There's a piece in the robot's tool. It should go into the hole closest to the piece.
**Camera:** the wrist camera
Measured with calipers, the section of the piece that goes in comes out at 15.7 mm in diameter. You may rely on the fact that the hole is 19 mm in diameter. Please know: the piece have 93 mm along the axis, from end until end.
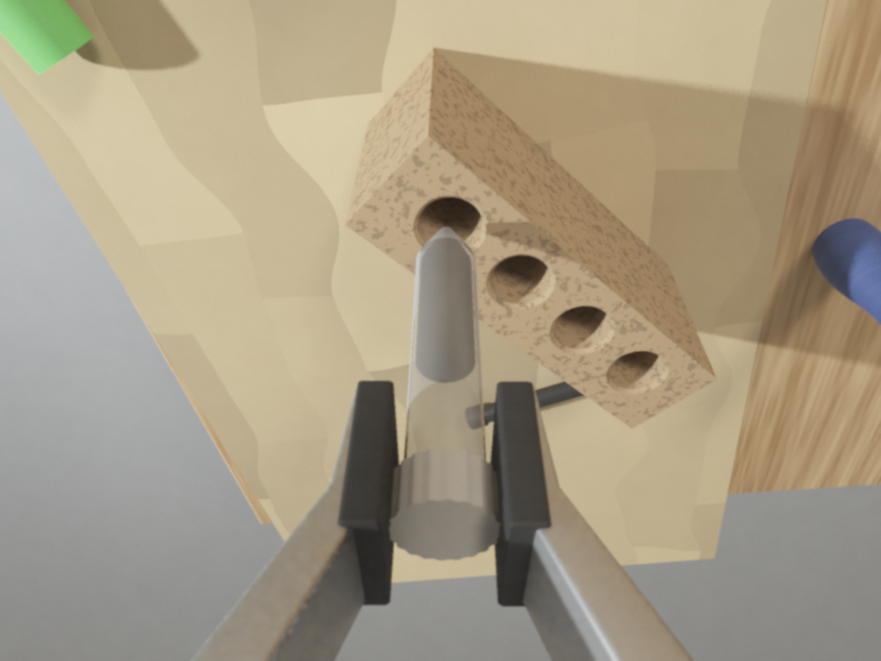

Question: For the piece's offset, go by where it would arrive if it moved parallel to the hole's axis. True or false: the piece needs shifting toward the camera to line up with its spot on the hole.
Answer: False

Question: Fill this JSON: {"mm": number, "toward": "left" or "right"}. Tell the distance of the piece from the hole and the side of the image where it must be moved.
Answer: {"mm": 1, "toward": "right"}

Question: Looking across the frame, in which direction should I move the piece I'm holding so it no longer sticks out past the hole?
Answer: To the right.

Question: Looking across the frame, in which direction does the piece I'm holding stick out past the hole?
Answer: To the left.
